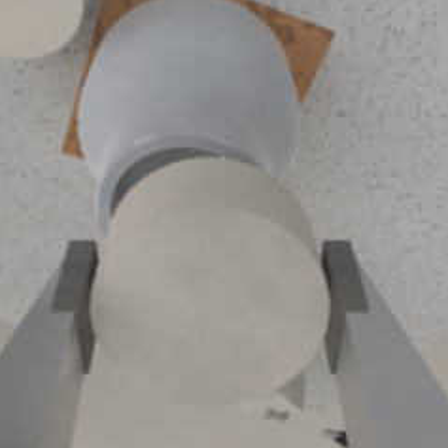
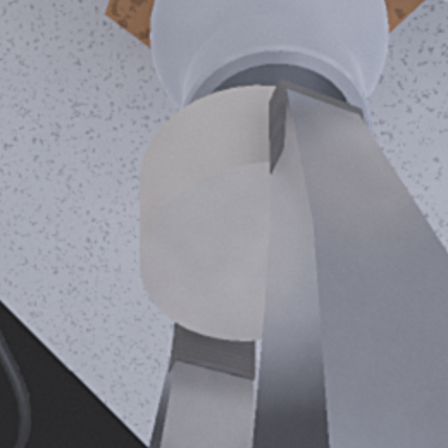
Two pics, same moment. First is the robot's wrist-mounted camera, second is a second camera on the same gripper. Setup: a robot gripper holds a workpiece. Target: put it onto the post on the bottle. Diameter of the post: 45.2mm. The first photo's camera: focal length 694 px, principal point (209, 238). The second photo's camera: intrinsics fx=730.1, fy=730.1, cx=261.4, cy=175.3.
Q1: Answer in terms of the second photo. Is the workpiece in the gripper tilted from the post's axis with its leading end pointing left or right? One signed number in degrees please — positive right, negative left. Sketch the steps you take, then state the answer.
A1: Leading end at (251, 179)
20 mm back along its center line: (262, 240)
If it were straight, that would be at (252, 238)
The difference has a component of 10.0 px right
At about 4.92 px/mm, that's 10.0 / 4.92 = 2.0 mm
Its rear end leans asin(2.0 / 20) = 6° that way, so its leading end points left
Final answer: -6
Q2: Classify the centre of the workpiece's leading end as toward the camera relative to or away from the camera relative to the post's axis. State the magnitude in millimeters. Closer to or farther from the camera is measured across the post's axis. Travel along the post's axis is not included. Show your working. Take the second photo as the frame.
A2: The second photo: leading end at (251, 179), post at (276, 134)
The first photo: leading end at (209, 253), post at (184, 213)
Let g be the gap along the axis, d the offset away from the second photo's camera, and s the offset to the right in the second photo
s ≈ -6.2 mm
In the second photo it looks 9.7 mm out along the axis: 0.55 g + 0.83 d + 0.03 s = 9.7
In the first photo it looks 9.2 mm out along the axis: 0.54 g - 0.4 d - 0.74 s = 9.2
Solving: g = 11.6 mm, d = 4.2 mm
Final answer: away, 4.2 mm
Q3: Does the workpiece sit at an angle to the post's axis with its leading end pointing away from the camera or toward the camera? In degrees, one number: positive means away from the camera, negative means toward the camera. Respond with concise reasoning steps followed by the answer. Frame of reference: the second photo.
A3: If it were straight, the workpiece would be seen about 37° from end-on
It's seen about 40° from end-on
Its rear end leans 40 - 37 = 3° away from the camera, so its leading end points toward the camera
Final answer: -3
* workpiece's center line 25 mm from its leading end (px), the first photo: (209, 312)
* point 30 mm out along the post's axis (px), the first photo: (180, 288)
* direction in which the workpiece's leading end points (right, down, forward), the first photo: [0.00, -0.47, 0.88]
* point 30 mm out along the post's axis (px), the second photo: (281, 215)
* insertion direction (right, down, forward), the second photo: [-0.02, -0.60, 0.80]
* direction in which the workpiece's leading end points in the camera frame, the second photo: [-0.13, -0.63, 0.77]
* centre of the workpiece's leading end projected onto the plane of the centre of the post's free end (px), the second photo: (250, 149)
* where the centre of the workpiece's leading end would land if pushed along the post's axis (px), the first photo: (209, 226)
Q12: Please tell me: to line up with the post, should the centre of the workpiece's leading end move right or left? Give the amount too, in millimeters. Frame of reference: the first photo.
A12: left, 6.5 mm
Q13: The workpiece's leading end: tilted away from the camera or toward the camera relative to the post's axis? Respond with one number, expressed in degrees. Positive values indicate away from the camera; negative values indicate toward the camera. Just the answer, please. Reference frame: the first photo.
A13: +6
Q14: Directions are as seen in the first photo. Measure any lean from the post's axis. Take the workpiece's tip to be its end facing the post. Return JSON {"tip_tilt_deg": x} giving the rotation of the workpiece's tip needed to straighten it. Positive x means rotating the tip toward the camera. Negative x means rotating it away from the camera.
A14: {"tip_tilt_deg": 6}
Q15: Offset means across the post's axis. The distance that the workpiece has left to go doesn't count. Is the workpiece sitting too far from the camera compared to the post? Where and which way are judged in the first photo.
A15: Yes
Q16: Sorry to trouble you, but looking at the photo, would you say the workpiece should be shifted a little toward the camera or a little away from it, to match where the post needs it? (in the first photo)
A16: toward
